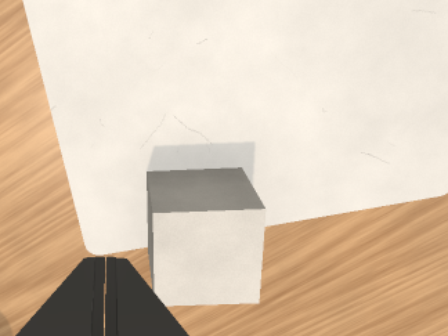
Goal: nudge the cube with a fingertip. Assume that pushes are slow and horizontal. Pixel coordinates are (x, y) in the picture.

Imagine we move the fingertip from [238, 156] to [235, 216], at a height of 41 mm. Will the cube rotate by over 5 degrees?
Yes
